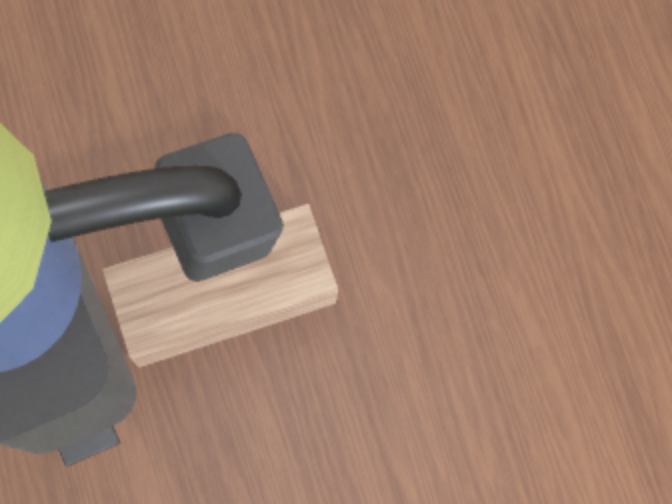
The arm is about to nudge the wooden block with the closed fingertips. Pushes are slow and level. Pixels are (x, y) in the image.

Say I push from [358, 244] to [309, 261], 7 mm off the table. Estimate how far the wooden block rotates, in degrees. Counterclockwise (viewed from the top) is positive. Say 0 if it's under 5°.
0
